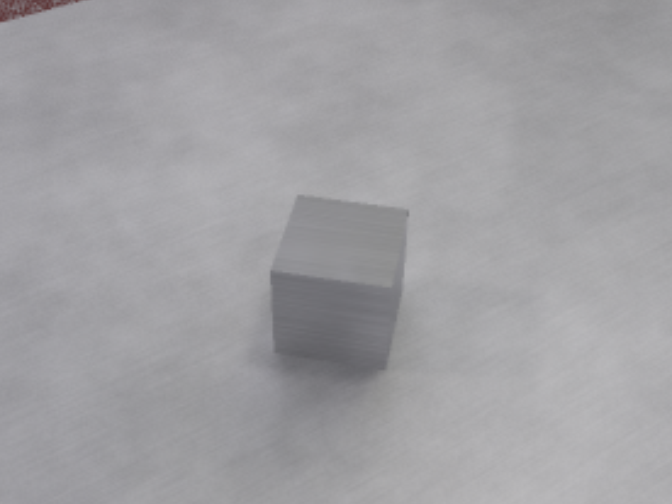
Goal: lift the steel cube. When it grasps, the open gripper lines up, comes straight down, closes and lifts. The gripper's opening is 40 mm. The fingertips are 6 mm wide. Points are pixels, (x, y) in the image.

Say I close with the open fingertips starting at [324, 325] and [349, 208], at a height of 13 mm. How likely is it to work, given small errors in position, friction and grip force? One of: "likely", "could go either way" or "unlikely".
could go either way
